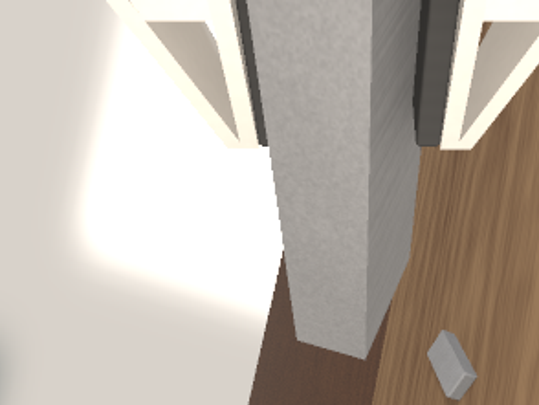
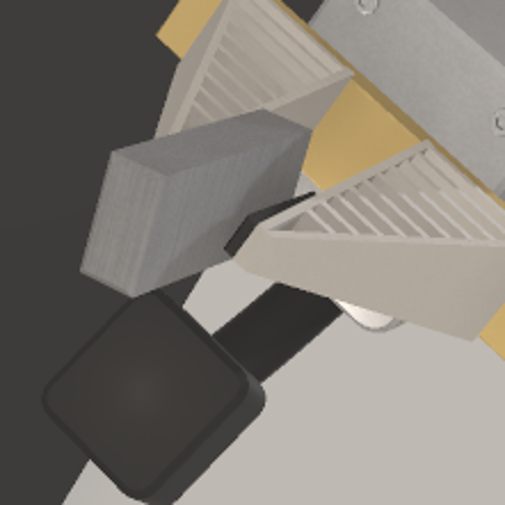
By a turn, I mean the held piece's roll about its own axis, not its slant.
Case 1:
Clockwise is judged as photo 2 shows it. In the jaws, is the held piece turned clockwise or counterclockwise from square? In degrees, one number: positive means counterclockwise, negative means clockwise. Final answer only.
20
